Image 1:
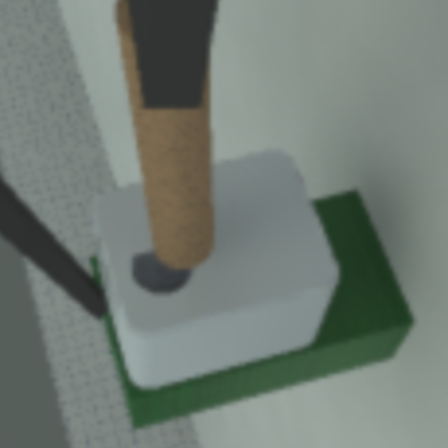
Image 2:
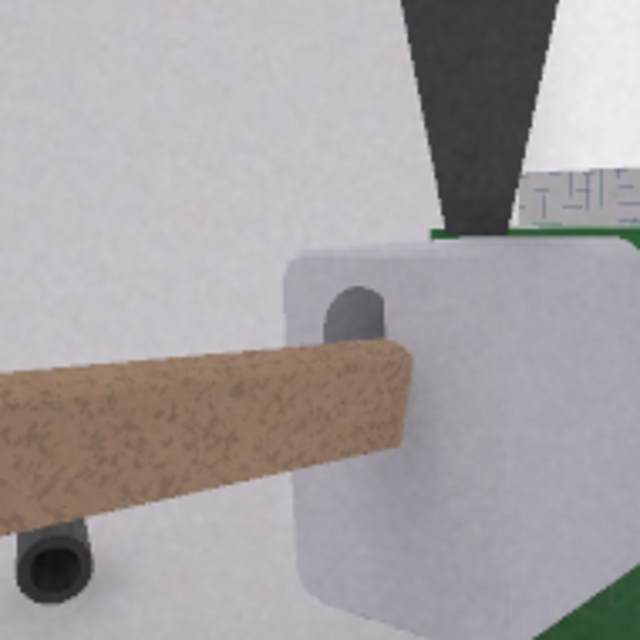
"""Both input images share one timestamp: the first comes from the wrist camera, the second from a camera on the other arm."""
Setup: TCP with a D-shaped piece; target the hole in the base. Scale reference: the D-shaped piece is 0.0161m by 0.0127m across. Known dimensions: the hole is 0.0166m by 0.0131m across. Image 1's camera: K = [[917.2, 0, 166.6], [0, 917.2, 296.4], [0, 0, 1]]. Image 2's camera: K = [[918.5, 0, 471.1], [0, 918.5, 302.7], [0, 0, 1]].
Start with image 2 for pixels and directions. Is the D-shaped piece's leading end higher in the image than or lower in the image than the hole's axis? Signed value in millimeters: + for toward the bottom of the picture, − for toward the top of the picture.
8
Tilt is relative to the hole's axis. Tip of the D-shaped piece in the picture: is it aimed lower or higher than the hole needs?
lower
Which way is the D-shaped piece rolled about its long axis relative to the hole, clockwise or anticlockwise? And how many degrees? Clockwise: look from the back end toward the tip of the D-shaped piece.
Clockwise, 10°
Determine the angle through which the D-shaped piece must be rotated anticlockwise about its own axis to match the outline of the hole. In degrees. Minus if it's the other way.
10
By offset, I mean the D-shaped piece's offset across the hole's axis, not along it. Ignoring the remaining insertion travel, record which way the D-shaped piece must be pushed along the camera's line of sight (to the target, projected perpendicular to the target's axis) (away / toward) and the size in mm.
Away, 3 mm
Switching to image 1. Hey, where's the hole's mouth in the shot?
(161, 265)
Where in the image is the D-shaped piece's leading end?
(183, 241)
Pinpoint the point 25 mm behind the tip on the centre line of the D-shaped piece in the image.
(179, 195)
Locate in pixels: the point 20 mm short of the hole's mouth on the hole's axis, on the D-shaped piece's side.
(161, 228)
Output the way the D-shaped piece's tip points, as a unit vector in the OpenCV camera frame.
[0.06, 0.38, 0.92]
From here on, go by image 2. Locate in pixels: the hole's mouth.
(361, 341)
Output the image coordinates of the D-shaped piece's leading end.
(384, 393)
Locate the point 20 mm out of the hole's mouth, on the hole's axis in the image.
(257, 361)
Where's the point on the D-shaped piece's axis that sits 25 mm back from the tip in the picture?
(247, 414)
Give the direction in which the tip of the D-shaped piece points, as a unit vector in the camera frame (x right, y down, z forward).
[0.62, -0.03, 0.79]
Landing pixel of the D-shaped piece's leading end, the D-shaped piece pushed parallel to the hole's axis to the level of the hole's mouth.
(387, 392)
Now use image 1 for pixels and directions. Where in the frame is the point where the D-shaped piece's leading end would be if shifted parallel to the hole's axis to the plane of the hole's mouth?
(183, 242)
